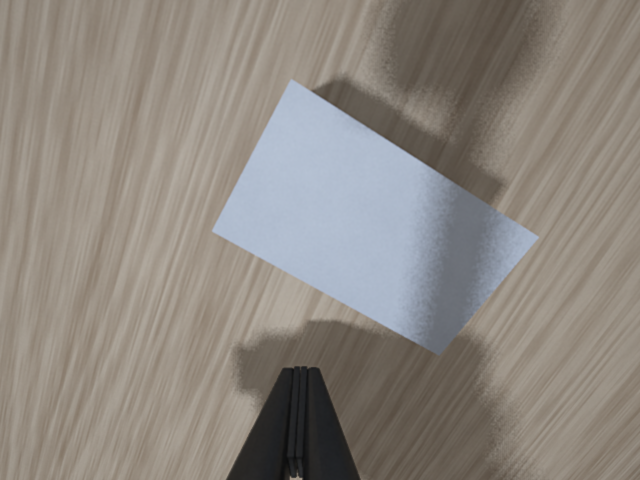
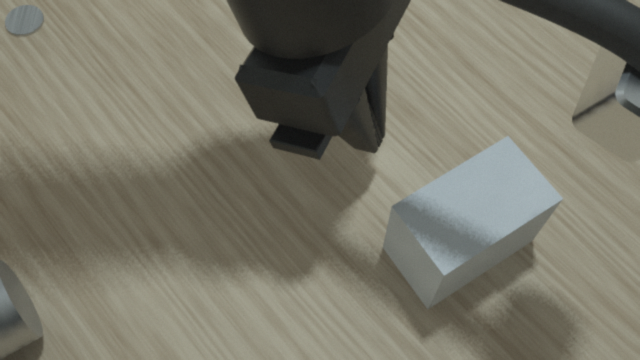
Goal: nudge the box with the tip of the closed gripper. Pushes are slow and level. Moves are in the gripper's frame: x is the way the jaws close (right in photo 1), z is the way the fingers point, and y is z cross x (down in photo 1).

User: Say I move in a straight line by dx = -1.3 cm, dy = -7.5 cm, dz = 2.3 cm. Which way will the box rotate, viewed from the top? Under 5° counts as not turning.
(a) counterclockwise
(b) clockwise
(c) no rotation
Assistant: b

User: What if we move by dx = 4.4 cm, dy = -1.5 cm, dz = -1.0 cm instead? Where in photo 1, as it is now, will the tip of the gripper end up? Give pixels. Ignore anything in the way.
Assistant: [455, 376]

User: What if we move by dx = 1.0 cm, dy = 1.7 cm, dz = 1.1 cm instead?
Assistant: [333, 377]
